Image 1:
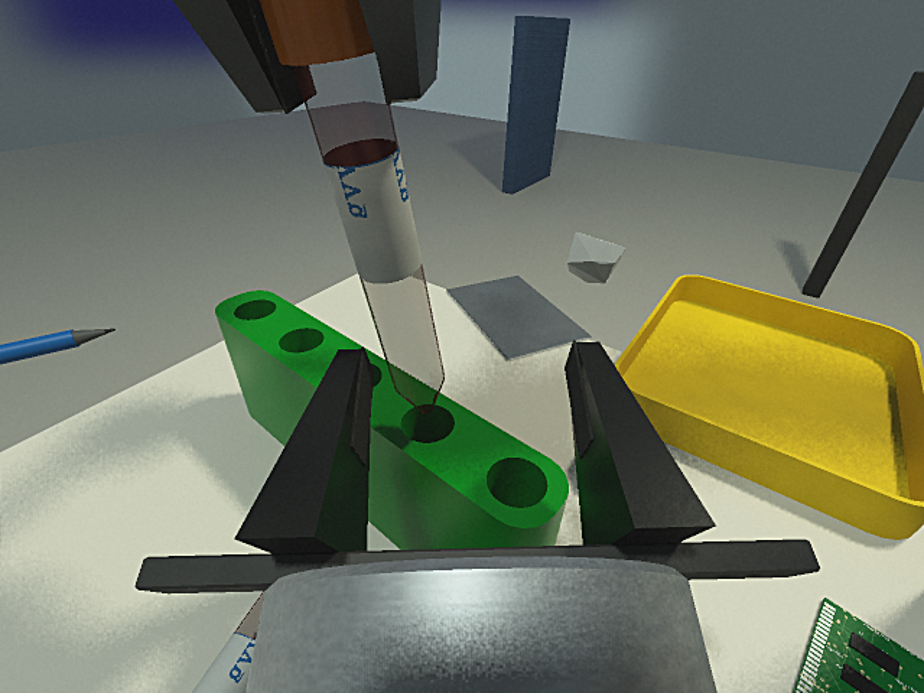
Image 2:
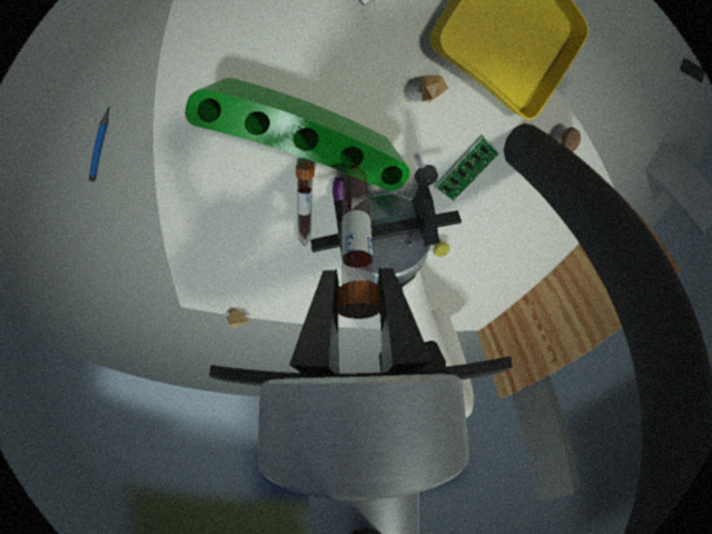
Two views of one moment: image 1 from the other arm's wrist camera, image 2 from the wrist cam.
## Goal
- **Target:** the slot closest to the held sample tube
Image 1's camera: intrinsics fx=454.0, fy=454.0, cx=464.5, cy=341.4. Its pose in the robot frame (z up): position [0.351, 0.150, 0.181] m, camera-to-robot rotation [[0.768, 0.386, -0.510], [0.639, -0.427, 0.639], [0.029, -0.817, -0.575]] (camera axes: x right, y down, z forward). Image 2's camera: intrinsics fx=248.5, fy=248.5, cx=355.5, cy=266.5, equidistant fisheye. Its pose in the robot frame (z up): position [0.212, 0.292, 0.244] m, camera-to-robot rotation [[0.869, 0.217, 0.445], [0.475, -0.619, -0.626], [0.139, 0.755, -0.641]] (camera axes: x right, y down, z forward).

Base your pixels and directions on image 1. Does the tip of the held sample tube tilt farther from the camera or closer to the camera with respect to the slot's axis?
farther
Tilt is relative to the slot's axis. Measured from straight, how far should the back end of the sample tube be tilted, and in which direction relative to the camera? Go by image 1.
5.6°, away from the camera
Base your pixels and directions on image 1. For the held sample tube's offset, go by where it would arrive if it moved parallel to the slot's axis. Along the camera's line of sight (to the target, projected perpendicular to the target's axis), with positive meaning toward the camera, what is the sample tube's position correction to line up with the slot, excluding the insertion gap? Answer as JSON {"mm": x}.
{"mm": -3}
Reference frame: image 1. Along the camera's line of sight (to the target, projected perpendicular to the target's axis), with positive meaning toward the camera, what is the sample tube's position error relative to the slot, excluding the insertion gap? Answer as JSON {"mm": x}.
{"mm": 3}
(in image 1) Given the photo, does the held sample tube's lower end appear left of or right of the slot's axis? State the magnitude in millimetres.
0 mm
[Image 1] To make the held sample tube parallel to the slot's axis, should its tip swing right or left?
left
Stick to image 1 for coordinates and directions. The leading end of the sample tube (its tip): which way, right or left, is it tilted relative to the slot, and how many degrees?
Right, 8.6°
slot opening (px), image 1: (427, 422)
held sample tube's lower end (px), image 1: (427, 409)
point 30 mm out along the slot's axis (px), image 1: (425, 354)
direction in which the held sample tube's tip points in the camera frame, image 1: [0.11, 0.75, 0.66]
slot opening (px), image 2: (351, 157)
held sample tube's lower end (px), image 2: (354, 166)
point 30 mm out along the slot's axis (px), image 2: (357, 175)
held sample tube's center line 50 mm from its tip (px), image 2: (356, 212)
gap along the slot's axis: 10 mm
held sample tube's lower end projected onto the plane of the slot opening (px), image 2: (352, 161)
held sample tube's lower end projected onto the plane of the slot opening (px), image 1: (427, 429)
